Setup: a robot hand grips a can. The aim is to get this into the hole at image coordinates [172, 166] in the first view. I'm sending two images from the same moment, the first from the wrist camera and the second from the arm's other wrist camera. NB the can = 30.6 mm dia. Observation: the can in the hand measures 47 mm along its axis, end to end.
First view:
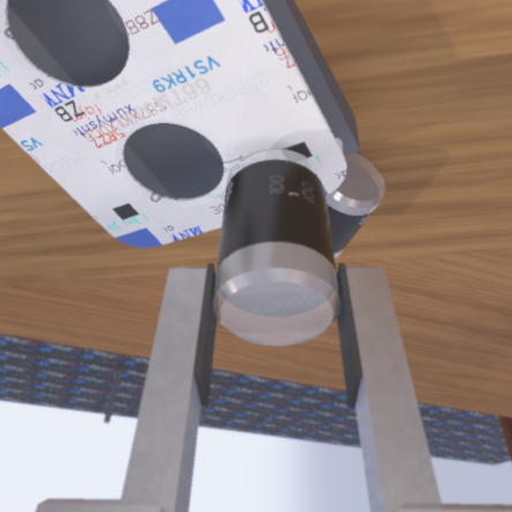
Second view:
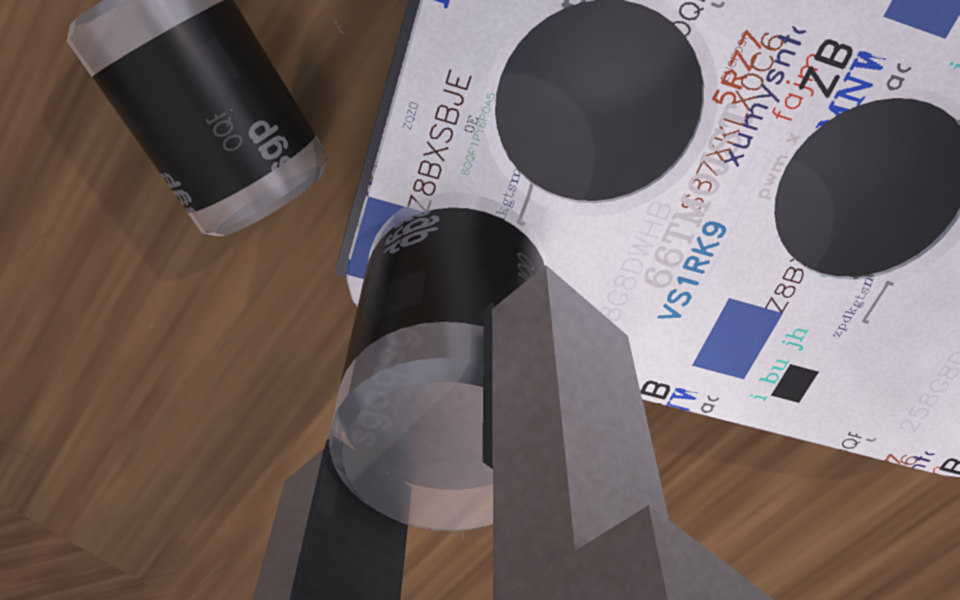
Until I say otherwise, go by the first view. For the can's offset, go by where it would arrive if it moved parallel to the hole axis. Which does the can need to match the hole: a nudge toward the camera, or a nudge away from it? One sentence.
It needs a nudge away from the camera.

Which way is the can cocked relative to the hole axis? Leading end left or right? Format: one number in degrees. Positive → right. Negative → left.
-4

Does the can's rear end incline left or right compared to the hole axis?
right

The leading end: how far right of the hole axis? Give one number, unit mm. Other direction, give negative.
+33.8

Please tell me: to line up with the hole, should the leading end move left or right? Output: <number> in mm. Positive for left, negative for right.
+33.8

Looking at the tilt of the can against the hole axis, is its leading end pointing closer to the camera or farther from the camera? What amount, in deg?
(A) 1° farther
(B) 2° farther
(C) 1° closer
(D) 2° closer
B

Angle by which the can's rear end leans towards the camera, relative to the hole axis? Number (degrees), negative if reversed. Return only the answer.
+2
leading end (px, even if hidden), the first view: [274, 182]
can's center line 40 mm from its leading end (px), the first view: [276, 291]
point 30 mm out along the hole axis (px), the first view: [147, 235]
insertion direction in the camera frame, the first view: [0.09, -0.61, 0.79]
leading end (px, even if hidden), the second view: [457, 266]
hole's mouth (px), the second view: [600, 109]
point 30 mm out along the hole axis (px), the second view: [633, 180]
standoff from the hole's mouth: 6.7 mm
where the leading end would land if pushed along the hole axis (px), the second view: [457, 248]
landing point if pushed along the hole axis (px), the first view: [276, 168]
